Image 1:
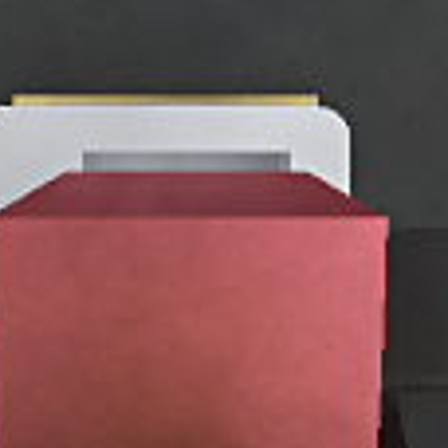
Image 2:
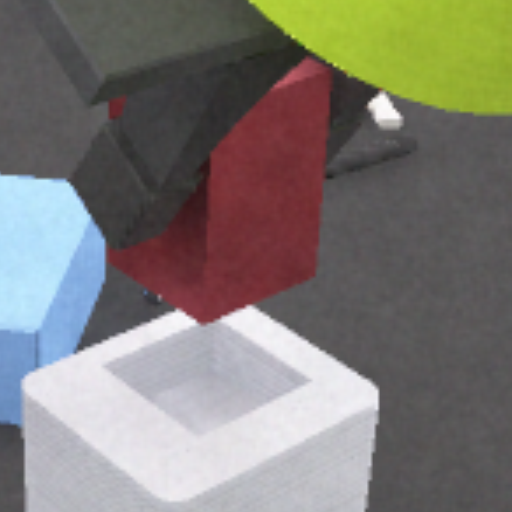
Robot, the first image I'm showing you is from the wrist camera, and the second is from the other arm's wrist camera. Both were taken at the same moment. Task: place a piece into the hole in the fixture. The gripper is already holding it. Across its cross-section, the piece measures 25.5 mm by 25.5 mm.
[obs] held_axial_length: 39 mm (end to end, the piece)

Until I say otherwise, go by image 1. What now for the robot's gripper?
It's lined up and straight, so slide it straight in.
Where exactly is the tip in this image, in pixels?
(186, 288)
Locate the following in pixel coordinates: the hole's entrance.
(186, 253)
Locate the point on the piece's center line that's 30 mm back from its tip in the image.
(186, 371)
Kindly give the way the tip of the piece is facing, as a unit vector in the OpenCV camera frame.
[0.00, -0.04, 1.00]
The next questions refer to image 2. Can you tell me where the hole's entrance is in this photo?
(206, 373)
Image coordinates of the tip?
(211, 269)
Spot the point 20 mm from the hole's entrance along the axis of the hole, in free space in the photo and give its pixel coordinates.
(211, 278)
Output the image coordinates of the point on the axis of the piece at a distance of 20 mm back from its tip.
(215, 166)
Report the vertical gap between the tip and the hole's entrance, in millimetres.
21.9 mm
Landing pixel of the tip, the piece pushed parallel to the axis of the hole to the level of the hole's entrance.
(206, 373)
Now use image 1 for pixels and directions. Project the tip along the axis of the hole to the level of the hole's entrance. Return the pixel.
(186, 253)
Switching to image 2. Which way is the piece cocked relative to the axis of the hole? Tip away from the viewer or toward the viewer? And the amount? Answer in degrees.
0 degrees
